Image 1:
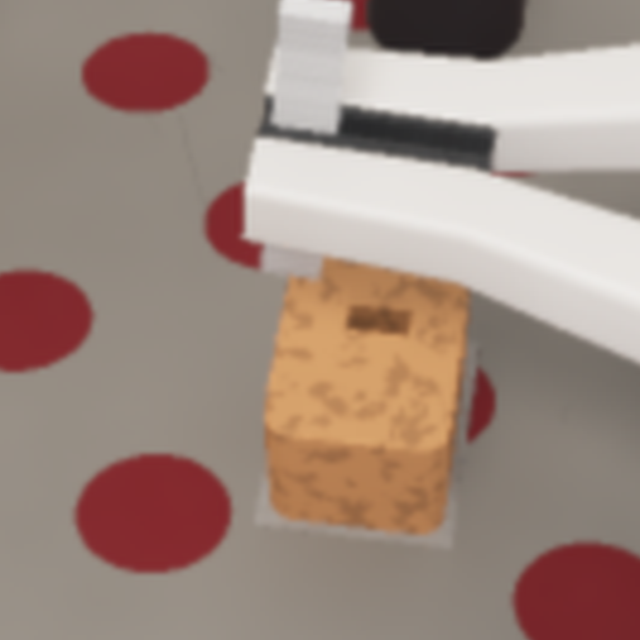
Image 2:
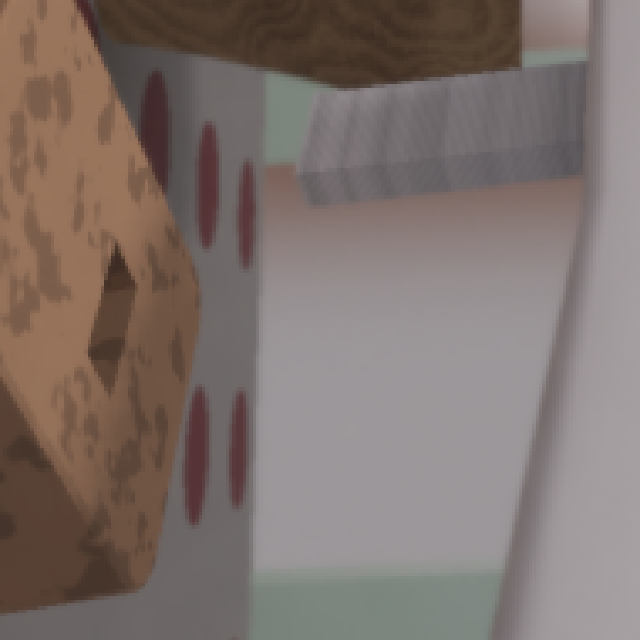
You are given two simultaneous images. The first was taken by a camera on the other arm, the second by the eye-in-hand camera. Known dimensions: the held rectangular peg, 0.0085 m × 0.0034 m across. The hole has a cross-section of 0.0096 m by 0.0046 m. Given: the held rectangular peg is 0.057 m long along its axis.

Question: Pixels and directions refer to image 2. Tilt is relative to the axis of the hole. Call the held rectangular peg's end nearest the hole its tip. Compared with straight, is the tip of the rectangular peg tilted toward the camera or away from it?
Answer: The tip is tilted 3.4° away from the camera.
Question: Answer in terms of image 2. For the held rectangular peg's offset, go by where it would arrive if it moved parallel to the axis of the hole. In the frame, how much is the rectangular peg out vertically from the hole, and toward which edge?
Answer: 9.0 mm, toward the top edge
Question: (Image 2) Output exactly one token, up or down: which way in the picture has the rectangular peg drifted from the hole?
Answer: up
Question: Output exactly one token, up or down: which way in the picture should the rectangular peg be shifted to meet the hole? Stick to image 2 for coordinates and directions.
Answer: down
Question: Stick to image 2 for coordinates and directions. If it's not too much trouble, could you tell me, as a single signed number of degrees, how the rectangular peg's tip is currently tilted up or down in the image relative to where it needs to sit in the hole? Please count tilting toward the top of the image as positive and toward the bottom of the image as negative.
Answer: +3.1°
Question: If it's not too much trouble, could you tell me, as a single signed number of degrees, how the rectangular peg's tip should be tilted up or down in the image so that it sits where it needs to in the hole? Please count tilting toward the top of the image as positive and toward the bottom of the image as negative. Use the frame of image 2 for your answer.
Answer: -3.1°
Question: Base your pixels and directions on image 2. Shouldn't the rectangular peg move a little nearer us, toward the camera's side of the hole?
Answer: Yes
